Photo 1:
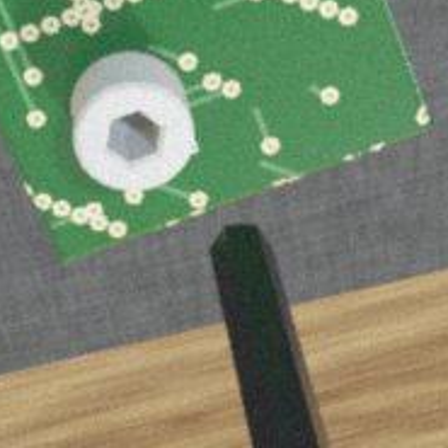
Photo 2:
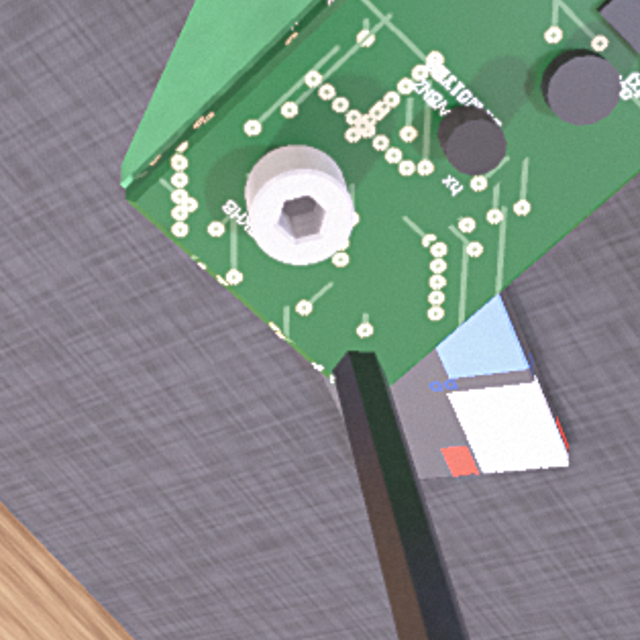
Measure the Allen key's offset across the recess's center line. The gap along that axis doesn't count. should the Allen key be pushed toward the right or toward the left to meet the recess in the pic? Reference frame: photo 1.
toward the left
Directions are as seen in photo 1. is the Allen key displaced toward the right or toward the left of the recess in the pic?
toward the right
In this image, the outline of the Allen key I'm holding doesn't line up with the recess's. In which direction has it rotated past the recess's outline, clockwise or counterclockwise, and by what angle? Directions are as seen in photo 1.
Clockwise, 20°.
